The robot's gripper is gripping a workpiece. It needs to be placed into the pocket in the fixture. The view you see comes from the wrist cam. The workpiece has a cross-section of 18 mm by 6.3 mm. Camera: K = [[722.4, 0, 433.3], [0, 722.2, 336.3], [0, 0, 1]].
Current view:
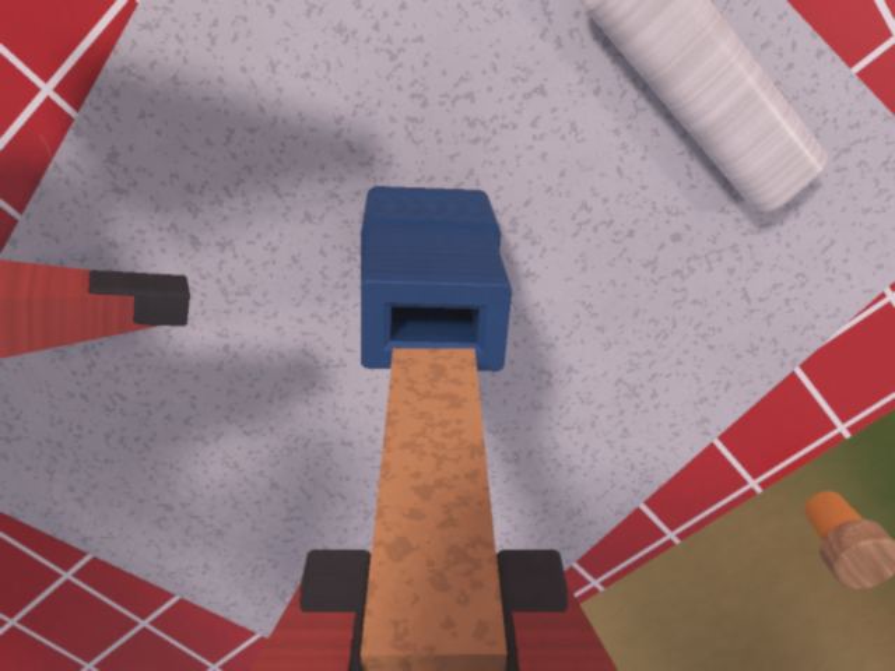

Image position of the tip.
(433, 361)

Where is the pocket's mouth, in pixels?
(434, 328)

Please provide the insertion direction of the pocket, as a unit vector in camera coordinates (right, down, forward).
[-0.04, -0.46, 0.89]

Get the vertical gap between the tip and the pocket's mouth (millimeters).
11 mm

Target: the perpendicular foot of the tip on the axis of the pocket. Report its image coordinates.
(436, 351)

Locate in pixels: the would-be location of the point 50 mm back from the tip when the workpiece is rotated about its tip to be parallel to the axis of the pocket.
(444, 514)

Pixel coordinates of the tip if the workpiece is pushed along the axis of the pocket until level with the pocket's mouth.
(432, 337)

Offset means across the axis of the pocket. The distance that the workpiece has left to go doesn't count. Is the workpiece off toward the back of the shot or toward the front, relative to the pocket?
Toward the back

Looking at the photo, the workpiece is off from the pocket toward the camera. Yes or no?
No

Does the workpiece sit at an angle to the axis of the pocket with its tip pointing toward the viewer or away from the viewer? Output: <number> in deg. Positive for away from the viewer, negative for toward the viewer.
0

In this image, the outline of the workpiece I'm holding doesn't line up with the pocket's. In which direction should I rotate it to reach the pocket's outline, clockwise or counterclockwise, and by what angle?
Clockwise, 3°.

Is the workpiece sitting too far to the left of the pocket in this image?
Yes

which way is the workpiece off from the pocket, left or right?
left

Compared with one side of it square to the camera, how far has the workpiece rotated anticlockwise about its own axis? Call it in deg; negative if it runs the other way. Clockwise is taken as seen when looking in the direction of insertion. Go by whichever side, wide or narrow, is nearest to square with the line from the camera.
0

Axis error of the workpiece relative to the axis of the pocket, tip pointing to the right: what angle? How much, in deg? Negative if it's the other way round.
2

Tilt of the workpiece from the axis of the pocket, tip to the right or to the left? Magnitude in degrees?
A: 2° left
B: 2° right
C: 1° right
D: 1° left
B
